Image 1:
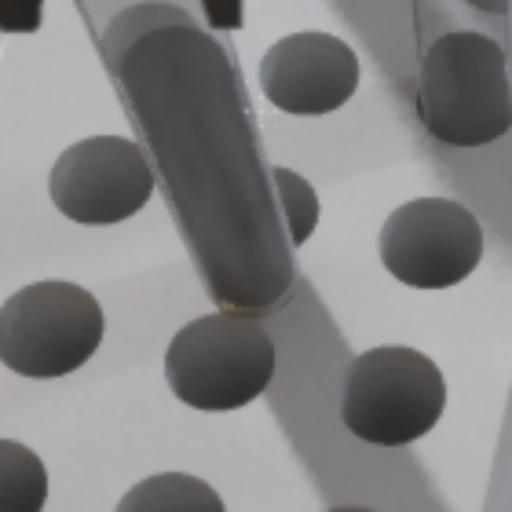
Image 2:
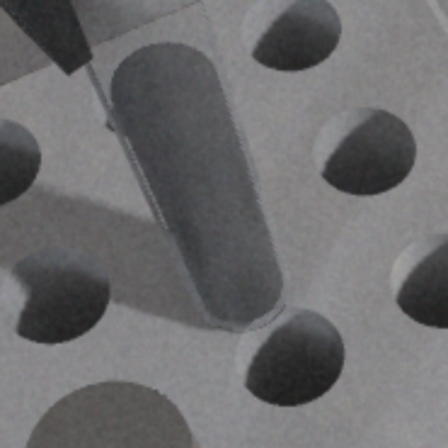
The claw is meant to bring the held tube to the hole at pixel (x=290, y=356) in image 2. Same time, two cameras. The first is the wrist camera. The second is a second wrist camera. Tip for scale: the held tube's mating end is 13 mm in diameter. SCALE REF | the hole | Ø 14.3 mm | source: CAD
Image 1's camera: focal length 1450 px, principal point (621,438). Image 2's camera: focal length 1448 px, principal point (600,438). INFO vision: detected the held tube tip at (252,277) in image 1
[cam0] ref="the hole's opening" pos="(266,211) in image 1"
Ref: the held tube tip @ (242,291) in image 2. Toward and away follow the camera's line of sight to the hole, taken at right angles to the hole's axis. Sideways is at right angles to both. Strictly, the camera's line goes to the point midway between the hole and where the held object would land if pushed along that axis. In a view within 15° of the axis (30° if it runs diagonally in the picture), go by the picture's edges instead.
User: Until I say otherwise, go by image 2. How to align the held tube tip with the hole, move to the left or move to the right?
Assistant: Right
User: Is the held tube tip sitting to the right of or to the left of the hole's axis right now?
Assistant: Left
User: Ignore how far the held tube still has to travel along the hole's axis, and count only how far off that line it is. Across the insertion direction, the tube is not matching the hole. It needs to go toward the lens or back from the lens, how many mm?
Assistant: Toward the lens, 10.5 mm.
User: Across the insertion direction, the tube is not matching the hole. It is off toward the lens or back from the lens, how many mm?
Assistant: Back from the lens, 10.5 mm.
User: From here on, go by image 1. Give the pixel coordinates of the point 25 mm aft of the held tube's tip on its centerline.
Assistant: (216,179)
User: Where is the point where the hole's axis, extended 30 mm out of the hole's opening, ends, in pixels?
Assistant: (223,83)
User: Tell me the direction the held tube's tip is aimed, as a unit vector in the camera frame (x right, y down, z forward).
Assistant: [-0.06, 0.36, 0.93]
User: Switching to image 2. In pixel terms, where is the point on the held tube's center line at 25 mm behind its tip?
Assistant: (205,194)
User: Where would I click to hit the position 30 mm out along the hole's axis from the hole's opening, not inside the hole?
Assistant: (253,247)
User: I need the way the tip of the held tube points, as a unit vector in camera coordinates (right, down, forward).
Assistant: [-0.06, 0.35, 0.93]
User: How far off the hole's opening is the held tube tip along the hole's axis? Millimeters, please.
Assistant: 1.4 mm
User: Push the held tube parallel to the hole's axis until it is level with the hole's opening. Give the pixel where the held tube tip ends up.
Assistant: (244,295)
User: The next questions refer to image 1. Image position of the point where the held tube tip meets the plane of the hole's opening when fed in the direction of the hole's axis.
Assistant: (254,282)
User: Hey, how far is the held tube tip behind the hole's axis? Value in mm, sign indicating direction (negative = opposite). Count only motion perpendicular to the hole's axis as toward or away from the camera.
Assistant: -9.9
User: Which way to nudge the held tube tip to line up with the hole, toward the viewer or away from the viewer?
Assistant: Away
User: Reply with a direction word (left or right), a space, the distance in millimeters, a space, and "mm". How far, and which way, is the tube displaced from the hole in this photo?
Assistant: left 4.6 mm
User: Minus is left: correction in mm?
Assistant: 4.6 mm
